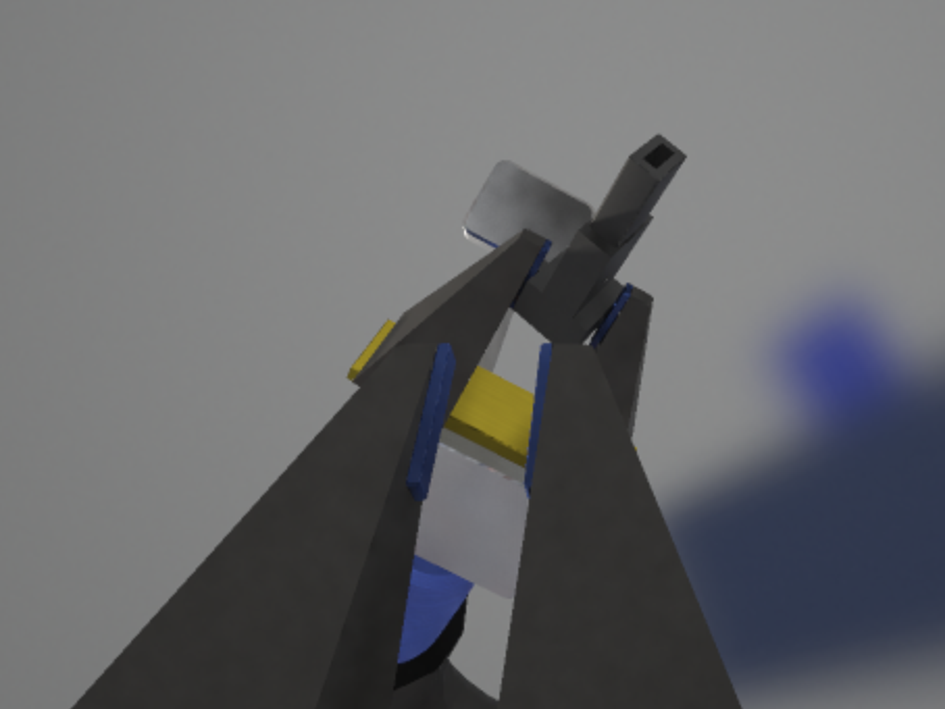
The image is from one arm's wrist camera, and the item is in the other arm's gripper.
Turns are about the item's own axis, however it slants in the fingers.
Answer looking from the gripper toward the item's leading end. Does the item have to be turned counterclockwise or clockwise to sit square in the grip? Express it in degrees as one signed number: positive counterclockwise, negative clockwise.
-16
